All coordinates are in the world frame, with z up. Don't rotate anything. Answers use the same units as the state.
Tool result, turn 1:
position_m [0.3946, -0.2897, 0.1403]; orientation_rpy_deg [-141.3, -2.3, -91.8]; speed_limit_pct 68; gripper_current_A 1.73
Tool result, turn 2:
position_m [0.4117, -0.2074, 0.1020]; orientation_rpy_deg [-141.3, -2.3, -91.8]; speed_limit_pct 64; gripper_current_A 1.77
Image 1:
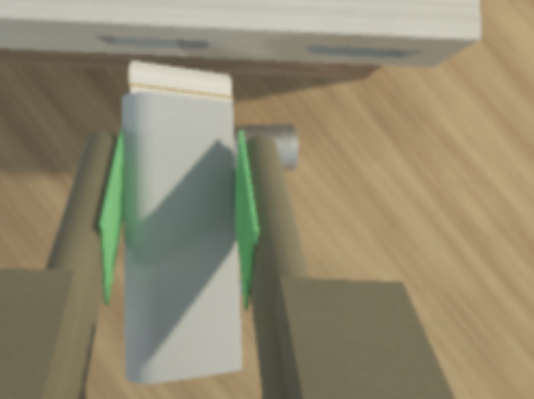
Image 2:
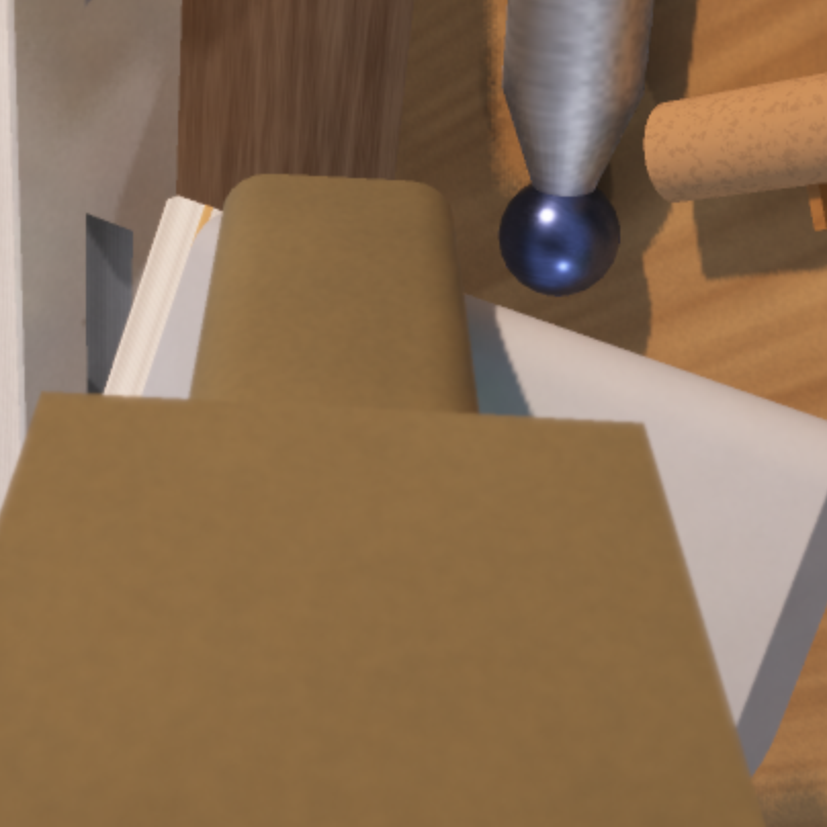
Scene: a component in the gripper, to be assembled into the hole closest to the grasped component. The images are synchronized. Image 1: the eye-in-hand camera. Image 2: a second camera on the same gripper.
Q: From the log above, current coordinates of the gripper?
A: [0.4117, -0.2074, 0.1020]
